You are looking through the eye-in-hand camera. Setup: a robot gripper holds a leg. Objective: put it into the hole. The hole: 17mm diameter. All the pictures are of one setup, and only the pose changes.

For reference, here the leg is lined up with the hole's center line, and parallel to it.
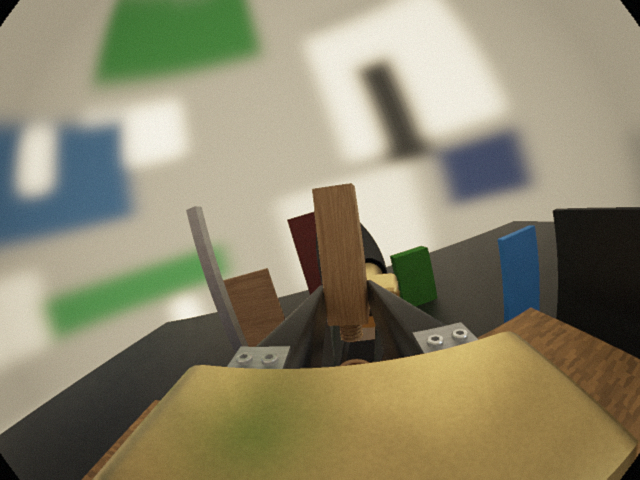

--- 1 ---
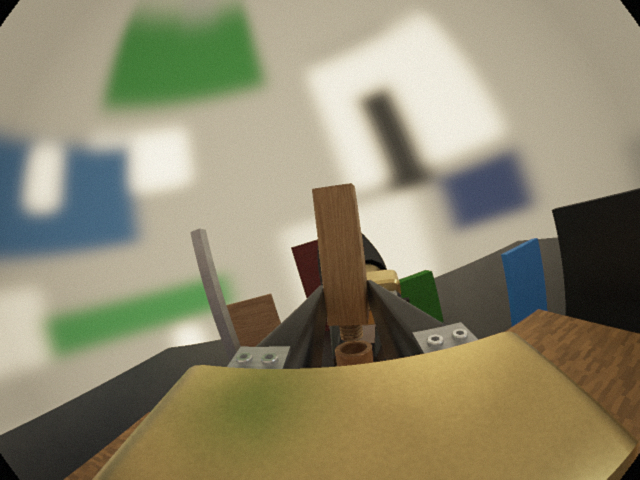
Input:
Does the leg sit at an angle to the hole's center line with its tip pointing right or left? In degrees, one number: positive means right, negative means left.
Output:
-1
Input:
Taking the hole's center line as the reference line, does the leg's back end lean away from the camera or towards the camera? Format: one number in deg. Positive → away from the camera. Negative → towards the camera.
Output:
-7
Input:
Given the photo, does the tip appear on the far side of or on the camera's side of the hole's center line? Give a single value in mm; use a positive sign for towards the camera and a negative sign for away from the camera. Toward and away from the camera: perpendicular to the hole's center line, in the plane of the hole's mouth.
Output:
-5
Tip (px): [351, 336]
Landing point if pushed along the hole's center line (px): [352, 344]

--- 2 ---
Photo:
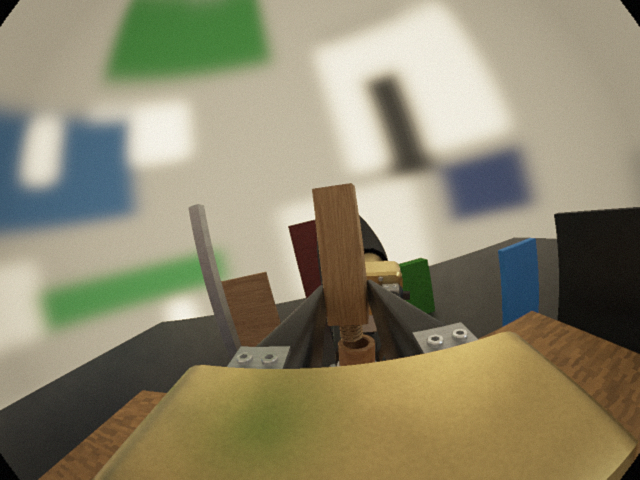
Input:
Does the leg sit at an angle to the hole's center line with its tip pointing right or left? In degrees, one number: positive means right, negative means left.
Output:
3
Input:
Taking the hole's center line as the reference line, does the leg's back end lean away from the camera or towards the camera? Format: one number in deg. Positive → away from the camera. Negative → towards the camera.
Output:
-3
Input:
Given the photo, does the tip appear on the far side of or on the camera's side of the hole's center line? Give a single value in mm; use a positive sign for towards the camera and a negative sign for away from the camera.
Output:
-2
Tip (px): [351, 336]
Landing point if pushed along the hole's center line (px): [352, 340]
